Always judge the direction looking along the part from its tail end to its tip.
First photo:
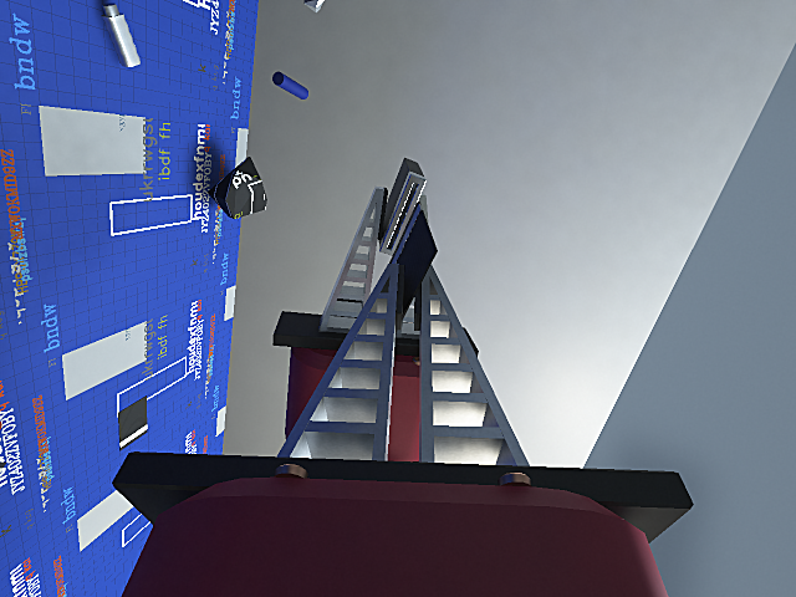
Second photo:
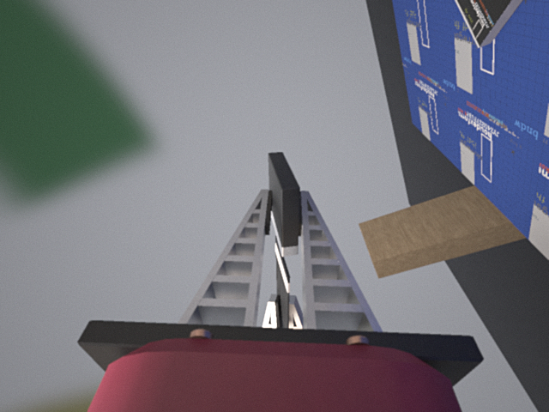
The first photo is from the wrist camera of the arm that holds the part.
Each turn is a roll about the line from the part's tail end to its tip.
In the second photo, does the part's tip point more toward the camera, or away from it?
toward

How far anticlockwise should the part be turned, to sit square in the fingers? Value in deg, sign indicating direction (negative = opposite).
22
